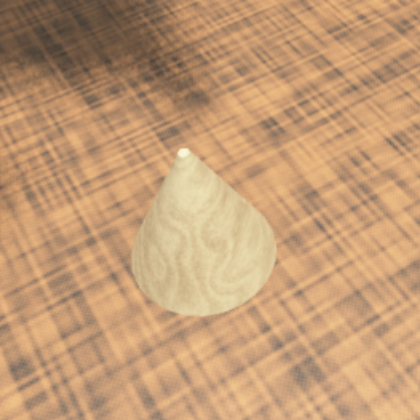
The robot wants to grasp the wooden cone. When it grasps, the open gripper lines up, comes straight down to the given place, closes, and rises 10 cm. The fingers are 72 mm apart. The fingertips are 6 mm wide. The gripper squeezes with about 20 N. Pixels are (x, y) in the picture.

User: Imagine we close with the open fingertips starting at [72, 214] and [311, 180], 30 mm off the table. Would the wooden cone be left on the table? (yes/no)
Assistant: no
